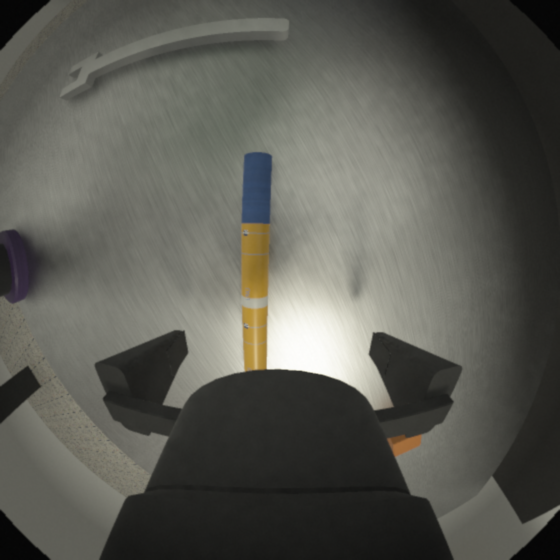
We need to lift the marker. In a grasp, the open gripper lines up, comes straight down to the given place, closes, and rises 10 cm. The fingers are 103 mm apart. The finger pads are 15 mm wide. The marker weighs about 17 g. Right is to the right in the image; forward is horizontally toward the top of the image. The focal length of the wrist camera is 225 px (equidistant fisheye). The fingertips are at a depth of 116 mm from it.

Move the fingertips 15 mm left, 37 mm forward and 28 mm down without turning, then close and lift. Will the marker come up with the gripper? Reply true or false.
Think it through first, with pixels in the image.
Open fingertips: (175, 267) and (338, 268)
Their height above the table: 5 mm
Way in: clear.
The fingers overlap it by 12 mm from their tips.
Width at the pads: 15 mm
Once gripped, the pads press on it head-on.
Weight: about 17 g
Center of mass: (254, 274), 3 mm horizontally from the middle of where it's gripped
The pads can hold that.
Answer: true
